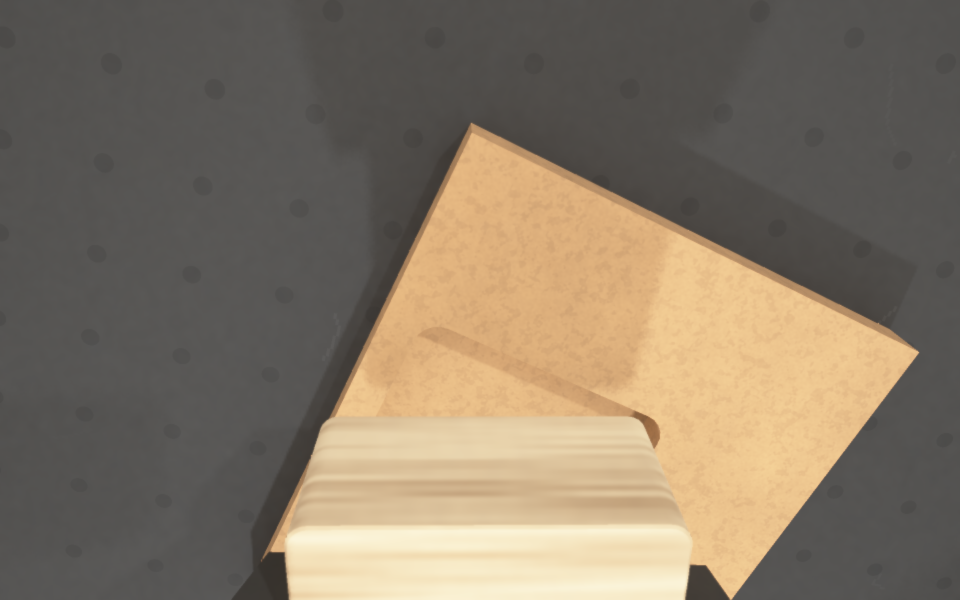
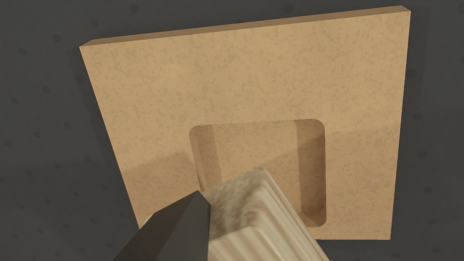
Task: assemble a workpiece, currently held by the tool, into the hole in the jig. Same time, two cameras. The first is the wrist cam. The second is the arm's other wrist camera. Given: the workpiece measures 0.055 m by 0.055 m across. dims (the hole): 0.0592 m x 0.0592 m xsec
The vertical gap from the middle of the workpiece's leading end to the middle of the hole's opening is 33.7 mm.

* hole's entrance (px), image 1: (489, 480)
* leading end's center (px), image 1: (481, 548)
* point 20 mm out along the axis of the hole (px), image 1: (493, 538)
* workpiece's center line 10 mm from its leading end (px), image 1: (483, 587)
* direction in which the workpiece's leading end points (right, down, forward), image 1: [-0.02, -0.37, 0.93]
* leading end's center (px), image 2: (238, 243)
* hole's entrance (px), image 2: (260, 179)
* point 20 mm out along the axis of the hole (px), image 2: (256, 207)
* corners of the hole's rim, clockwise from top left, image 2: (186, 125), (324, 117), (326, 227), (208, 227)
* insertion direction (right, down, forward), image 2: [0.14, -0.47, 0.87]
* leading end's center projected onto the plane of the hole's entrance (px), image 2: (247, 190)
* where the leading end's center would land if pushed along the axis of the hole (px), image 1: (477, 447)
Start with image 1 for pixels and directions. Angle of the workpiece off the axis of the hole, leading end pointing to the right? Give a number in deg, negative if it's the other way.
0
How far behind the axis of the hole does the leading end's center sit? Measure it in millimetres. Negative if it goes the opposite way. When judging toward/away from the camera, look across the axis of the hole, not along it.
-9
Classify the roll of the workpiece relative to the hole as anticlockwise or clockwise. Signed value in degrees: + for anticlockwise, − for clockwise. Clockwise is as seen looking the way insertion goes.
25
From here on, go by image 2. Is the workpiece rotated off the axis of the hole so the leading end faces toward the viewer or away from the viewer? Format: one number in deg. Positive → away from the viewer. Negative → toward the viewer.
0
